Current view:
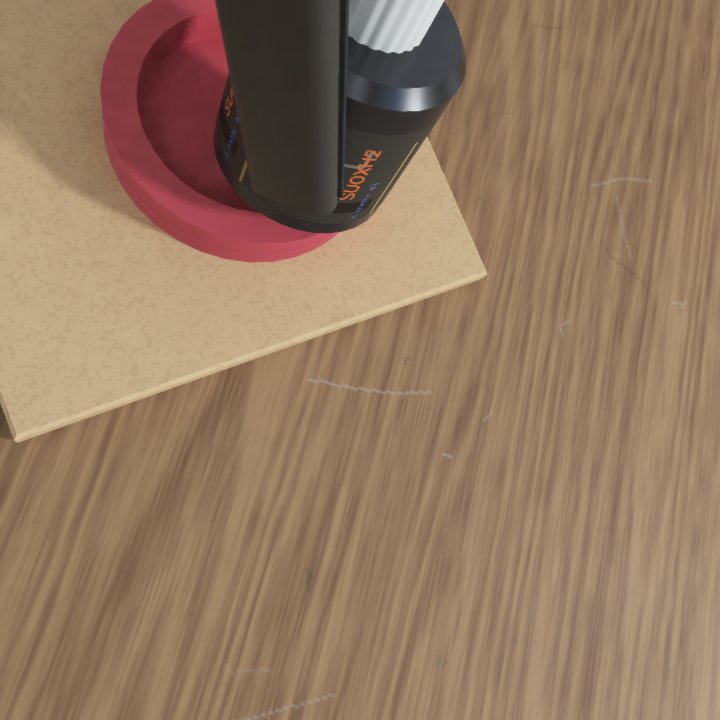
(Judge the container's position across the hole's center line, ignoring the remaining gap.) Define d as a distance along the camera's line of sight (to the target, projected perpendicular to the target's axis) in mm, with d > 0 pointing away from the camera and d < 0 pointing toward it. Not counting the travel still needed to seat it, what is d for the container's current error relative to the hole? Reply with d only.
-8.5
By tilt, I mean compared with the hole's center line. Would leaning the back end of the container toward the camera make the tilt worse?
No
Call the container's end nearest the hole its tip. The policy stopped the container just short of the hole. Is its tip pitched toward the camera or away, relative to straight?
Its tip is pitched toward the camera.
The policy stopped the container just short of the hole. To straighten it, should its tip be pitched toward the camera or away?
Its tip should be pitched away from the camera.
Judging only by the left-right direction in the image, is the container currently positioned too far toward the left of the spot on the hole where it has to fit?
No
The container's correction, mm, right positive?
-11.3 mm
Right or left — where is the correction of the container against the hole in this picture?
Left
